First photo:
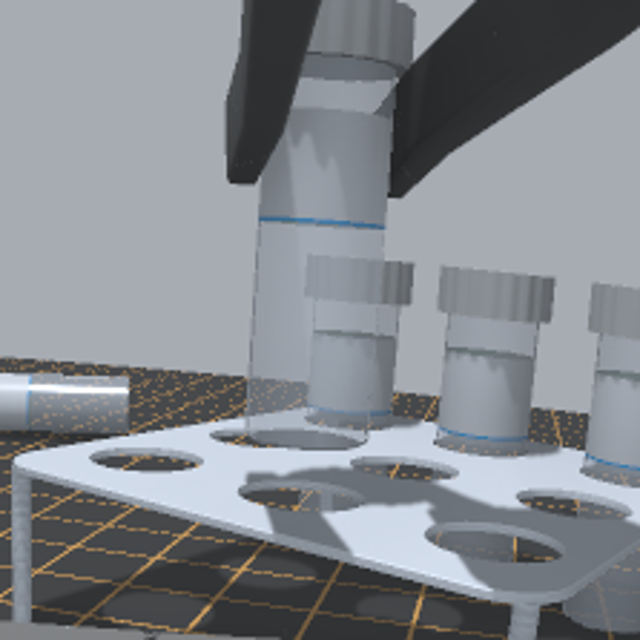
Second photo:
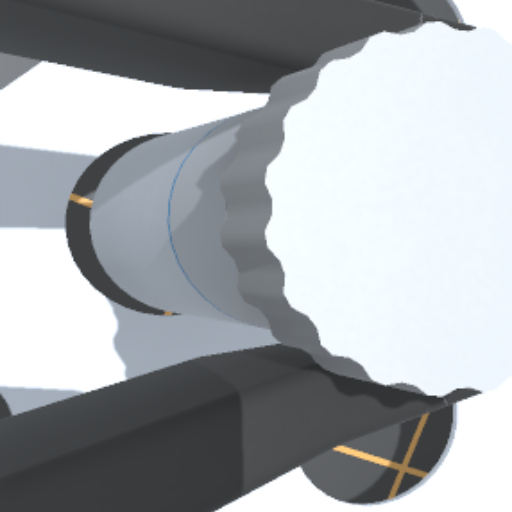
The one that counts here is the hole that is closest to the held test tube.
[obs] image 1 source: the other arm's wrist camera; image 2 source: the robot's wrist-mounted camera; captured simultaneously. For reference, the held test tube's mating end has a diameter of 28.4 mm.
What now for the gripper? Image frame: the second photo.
It's lined up and straight, so guide it straight in.
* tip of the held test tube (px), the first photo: [306, 439]
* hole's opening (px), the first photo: [301, 495]
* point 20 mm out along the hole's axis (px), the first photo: [308, 410]
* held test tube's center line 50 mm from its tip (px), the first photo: [321, 221]
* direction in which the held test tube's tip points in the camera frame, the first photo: [-0.07, 0.96, 0.27]
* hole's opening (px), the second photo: [173, 224]
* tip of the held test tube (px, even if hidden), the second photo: [194, 223]
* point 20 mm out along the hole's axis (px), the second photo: [205, 222]
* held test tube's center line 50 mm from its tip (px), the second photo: [296, 217]
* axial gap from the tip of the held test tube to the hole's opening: 0.013 m
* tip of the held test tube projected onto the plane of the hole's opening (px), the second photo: [173, 224]
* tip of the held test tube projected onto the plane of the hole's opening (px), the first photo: [301, 495]
